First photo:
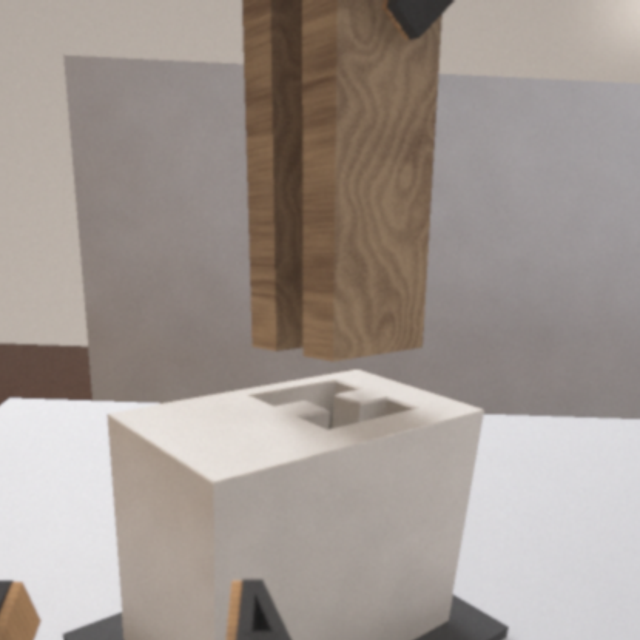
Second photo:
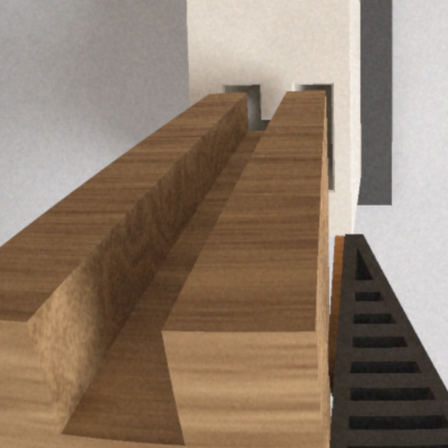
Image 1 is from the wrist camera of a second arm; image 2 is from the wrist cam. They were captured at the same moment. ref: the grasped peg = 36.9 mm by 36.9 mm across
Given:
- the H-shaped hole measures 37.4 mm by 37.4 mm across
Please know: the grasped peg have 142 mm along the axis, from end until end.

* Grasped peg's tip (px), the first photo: (336, 347)
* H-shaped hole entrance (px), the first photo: (332, 401)
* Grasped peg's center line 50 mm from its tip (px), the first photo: (338, 167)
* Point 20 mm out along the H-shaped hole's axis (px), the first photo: (337, 338)
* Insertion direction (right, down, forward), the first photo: [-0.04, 0.92, 0.40]
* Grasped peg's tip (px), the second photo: (269, 149)
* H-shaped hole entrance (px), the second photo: (278, 138)
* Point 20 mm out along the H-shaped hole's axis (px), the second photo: (267, 151)
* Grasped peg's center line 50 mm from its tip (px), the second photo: (248, 197)
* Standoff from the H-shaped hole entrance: 17.2 mm
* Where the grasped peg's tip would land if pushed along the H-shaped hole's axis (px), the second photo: (278, 138)
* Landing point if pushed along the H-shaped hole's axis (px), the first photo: (332, 401)
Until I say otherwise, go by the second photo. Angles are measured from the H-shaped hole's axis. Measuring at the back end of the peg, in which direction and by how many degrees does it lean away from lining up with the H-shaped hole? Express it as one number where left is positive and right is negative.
-5.1°
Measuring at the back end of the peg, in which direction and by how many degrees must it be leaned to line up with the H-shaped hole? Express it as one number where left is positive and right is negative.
+5.1°
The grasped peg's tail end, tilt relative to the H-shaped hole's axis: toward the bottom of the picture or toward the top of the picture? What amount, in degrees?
Down, 0.2°
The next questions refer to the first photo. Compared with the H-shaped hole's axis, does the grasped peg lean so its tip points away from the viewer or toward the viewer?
Toward
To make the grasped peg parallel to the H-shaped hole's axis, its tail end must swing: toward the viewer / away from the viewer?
Toward
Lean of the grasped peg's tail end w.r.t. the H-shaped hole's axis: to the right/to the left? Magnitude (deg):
Left, 3.3°
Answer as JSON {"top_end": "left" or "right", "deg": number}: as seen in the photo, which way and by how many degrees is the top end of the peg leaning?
{"top_end": "left", "deg": 3.3}
